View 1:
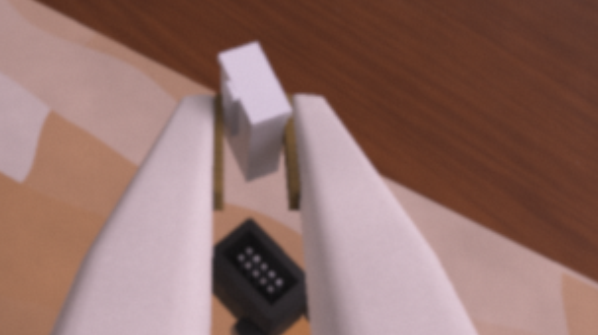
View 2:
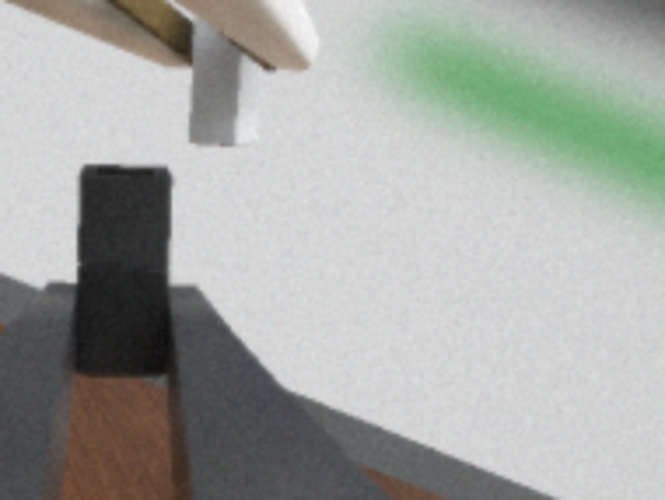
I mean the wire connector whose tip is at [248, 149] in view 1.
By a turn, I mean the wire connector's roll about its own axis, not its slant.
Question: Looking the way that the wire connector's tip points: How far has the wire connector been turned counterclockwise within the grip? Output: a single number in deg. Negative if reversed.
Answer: 22.0
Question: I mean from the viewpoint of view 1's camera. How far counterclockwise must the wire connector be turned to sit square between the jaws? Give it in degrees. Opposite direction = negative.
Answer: -22.0
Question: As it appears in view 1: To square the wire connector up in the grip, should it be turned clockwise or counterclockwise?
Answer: Clockwise
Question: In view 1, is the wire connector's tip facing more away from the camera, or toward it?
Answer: Away
